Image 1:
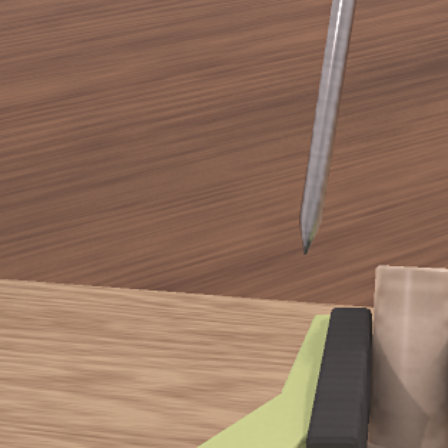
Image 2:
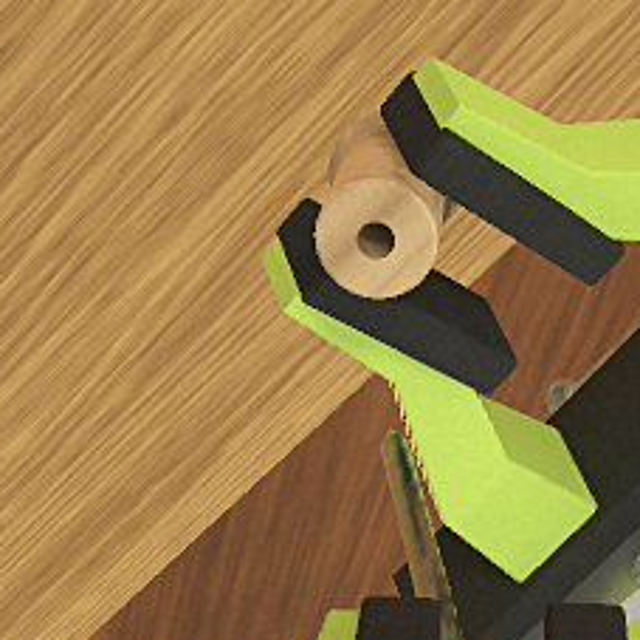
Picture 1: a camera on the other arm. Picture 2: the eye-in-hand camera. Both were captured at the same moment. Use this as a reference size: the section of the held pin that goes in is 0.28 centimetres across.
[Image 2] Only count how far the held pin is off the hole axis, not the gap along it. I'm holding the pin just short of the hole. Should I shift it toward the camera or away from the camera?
I should shift it toward the camera.

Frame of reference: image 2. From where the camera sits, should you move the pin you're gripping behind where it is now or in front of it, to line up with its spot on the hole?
In front

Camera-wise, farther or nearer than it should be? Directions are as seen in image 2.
Farther

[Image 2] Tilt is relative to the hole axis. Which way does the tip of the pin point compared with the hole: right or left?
Left

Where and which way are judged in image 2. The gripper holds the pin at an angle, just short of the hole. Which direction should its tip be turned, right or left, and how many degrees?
Right, 10 degrees

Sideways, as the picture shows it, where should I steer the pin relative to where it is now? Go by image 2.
Further left
